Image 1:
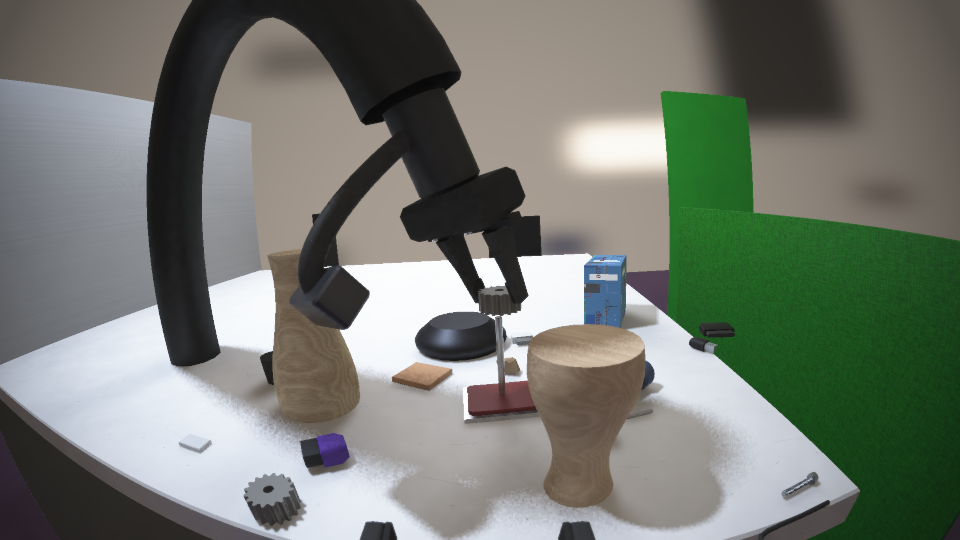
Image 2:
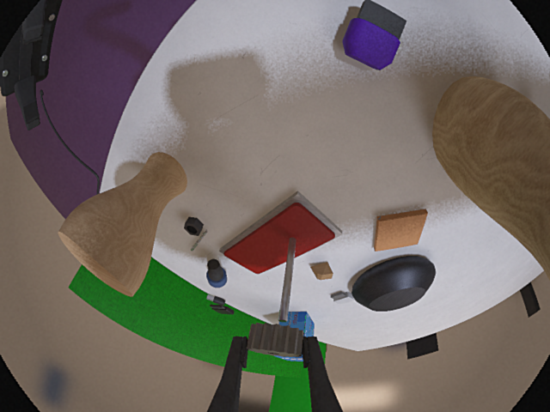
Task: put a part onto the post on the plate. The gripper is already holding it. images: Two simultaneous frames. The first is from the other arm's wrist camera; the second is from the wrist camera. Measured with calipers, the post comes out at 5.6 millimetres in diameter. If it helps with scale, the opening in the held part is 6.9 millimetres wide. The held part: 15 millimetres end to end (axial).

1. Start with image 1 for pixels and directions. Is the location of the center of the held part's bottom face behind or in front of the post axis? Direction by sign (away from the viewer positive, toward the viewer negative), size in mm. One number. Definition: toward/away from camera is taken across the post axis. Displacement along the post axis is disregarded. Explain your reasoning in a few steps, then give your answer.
Image 1: leading end at (500, 309), post at (498, 316)
Image 2: leading end at (277, 330), post at (282, 321)
Let g be the gap along the axis, d the offset away from image 1's camera, and s the offset to the right in image 1
s ≈ 1.8 mm
In image 1 it looks 5.3 mm out along the axis: 0.96 g + 0.3 d = 5.3
In image 2 it looks -2.3 mm across the axis (right is positive): 0.68 d - 0.73 s = -2.3
Solving: g = 6.0 mm, d = -1.4 mm
Final answer: -1.4
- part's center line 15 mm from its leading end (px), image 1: (499, 290)
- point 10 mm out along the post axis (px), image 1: (497, 304)
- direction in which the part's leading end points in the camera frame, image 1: [0.06, 0.98, 0.16]
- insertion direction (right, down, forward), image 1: [0.06, 0.98, 0.16]
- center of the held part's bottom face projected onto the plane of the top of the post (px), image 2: (278, 320)
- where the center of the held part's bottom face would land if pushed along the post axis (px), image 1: (500, 317)
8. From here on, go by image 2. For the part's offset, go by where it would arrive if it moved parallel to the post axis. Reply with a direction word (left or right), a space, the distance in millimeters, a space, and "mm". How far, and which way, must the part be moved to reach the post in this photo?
right 2.3 mm
